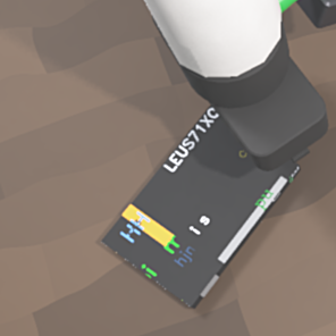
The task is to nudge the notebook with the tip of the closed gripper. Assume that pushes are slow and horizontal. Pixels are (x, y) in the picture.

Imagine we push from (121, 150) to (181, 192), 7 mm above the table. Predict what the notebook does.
It slides along with almost no turn.
